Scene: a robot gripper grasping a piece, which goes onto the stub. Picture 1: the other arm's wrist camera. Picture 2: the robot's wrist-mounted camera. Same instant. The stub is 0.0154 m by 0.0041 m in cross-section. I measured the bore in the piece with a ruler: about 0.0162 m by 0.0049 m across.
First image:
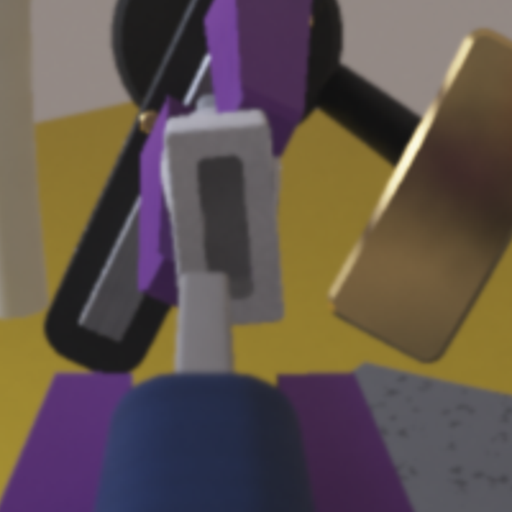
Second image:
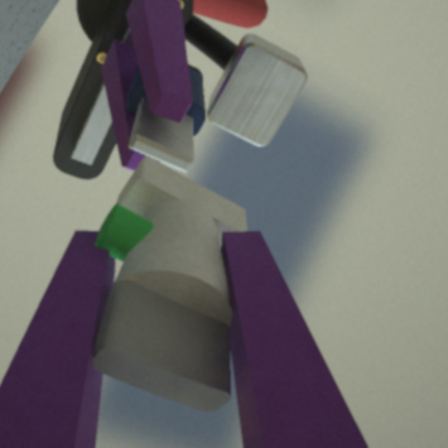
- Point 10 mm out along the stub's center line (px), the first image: (204, 304)
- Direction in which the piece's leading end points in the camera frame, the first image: [0.00, 0.06, -1.00]
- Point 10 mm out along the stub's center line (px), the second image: (158, 177)
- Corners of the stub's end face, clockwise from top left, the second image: (135, 138), (190, 162), (185, 171), (131, 147)
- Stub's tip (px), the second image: (161, 155)
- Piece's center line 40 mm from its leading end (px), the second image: (163, 368)
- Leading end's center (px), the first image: (225, 229)
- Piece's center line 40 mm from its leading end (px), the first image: (220, 156)
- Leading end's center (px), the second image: (182, 203)
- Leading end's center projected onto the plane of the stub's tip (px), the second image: (183, 155)
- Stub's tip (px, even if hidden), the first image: (204, 347)
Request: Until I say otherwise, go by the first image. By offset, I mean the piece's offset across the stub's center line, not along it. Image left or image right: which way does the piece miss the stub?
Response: Image right
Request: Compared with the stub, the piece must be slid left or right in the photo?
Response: Left
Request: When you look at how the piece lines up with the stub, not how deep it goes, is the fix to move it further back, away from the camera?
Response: Yes
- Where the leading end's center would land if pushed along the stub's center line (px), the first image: (230, 301)
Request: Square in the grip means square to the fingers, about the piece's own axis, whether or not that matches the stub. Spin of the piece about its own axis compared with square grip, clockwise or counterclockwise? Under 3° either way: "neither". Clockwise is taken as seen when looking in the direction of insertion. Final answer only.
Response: Clockwise
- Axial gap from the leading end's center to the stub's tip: 19.6 mm
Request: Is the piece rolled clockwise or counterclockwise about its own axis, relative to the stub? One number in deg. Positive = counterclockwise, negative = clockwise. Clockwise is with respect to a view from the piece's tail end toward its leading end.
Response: -5
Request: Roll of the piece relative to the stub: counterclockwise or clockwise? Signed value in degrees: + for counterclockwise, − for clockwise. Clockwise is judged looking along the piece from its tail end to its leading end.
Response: -5
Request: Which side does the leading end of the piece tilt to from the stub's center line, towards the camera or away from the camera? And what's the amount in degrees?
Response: Towards, 3°
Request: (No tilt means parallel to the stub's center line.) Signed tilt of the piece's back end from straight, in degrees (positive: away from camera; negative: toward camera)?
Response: +3°
